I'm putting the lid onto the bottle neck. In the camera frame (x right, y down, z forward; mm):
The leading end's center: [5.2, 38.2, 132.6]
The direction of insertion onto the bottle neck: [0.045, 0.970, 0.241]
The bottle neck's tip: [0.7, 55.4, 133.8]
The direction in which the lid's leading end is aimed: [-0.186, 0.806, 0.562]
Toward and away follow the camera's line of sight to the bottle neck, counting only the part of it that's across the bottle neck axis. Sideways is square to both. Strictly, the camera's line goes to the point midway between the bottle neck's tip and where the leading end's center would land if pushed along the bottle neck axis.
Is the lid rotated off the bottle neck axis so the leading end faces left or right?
Left
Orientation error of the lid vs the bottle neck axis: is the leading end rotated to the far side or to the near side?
Far side
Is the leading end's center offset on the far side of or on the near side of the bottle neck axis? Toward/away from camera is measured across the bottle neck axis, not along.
Far side
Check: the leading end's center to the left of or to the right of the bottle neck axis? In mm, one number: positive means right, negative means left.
5.3
